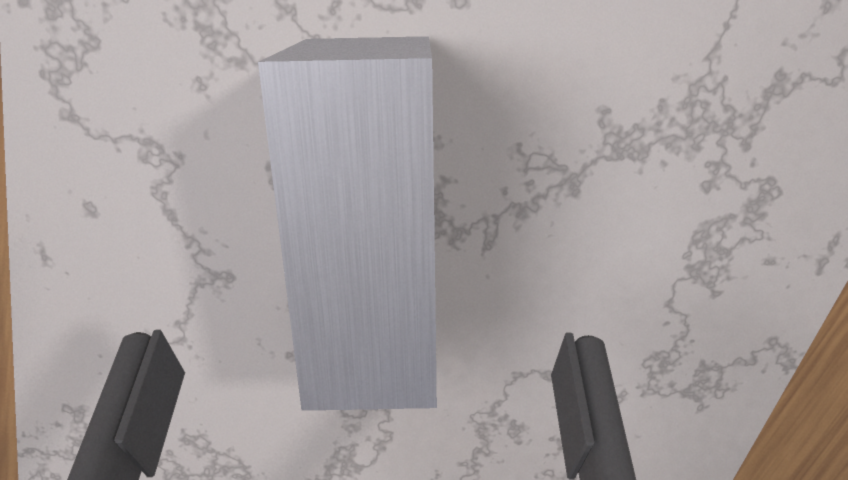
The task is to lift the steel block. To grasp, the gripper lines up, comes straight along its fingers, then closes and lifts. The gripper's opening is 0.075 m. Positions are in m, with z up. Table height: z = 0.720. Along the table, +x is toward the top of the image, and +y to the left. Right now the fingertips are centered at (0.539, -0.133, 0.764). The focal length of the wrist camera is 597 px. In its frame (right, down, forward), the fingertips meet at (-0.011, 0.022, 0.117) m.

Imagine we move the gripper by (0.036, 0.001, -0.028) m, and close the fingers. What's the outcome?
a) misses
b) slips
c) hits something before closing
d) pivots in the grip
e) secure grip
e
